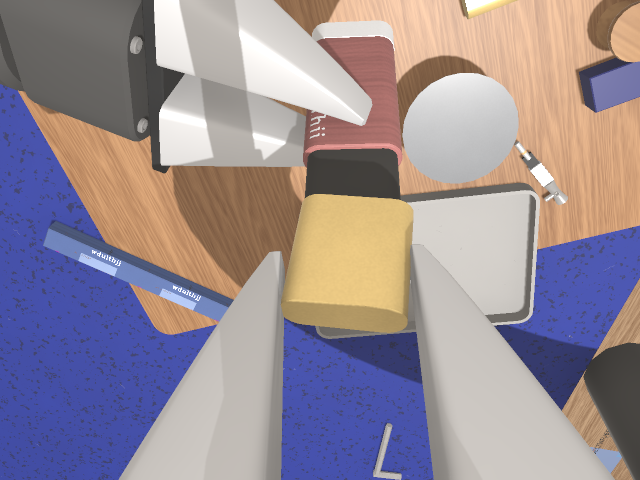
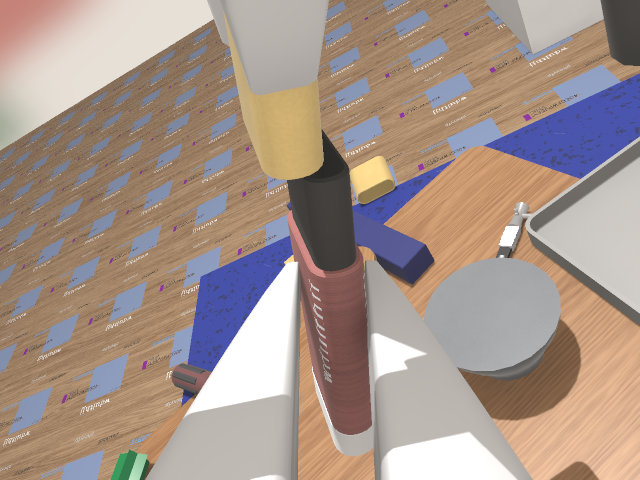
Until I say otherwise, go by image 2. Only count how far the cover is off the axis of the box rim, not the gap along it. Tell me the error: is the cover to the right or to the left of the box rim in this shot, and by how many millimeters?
To the left, 6 millimeters
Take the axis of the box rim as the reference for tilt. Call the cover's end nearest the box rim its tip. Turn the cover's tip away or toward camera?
toward
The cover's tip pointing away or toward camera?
away
